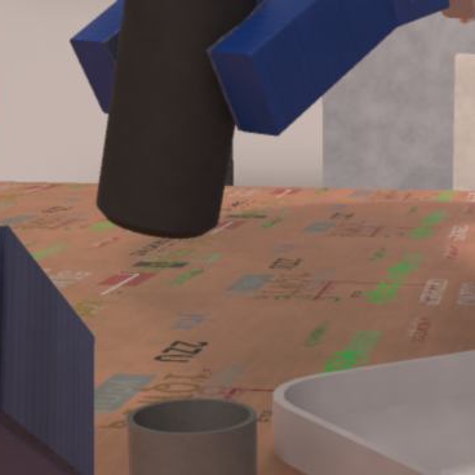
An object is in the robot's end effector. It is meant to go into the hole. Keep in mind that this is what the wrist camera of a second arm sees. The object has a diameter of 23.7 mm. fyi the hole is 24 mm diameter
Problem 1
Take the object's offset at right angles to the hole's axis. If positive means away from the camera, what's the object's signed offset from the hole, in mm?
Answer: -6.6 mm
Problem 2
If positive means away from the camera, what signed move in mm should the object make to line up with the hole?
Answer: +6.6 mm
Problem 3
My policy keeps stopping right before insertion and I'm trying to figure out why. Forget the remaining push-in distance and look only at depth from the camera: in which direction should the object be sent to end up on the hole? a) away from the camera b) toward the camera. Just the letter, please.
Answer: a
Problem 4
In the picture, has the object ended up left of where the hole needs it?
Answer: Yes
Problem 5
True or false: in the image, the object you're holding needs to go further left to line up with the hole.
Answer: False
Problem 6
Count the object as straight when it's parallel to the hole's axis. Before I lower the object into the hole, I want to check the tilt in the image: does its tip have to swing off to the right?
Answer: Yes
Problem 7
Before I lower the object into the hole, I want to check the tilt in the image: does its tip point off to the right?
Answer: No
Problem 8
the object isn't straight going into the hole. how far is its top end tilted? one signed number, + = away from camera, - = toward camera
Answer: -9.5°
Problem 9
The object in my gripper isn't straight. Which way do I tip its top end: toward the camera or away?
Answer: Away from the camera.
